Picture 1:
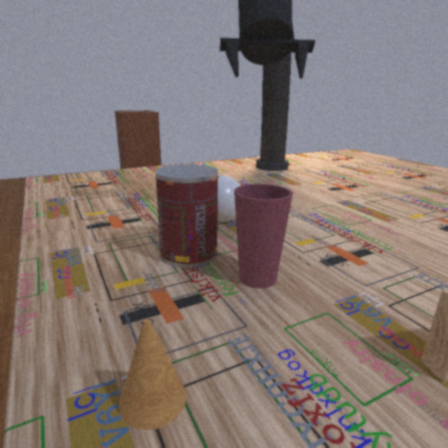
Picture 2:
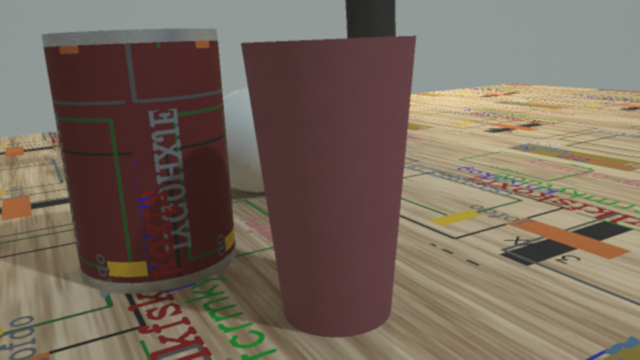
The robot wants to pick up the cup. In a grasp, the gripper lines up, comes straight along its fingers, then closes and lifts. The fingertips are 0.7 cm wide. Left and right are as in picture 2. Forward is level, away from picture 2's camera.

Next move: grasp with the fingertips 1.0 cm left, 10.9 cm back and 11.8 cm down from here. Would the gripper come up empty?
No

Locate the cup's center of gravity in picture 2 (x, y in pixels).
[333, 185]
